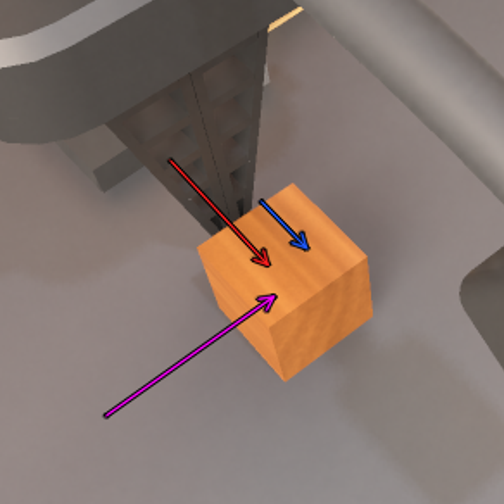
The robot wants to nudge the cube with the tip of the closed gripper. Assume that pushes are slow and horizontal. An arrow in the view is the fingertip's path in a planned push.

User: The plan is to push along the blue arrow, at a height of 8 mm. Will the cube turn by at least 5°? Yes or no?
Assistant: Yes
